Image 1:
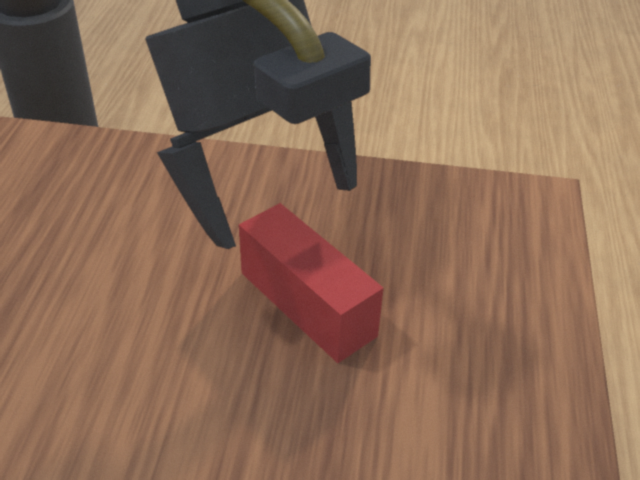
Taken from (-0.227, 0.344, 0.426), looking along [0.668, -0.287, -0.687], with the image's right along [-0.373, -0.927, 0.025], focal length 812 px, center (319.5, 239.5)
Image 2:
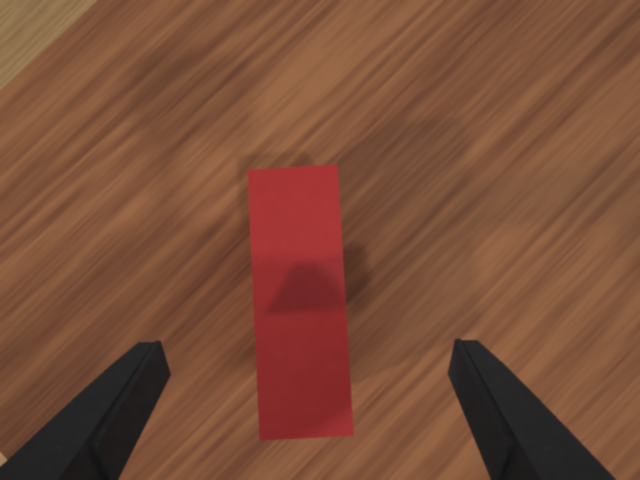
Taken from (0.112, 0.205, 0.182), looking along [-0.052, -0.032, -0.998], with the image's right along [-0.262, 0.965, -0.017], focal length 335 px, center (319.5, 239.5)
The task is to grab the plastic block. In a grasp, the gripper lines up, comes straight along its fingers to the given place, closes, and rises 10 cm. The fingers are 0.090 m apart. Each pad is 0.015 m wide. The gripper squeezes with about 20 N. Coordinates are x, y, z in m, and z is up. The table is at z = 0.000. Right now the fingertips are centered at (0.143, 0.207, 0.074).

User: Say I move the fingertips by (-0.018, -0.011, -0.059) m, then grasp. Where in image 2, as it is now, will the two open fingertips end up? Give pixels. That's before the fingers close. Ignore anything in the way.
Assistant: (211, 281) and (392, 279)

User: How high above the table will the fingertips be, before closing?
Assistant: 0.015 m

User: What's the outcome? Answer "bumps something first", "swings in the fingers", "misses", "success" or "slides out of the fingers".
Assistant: success
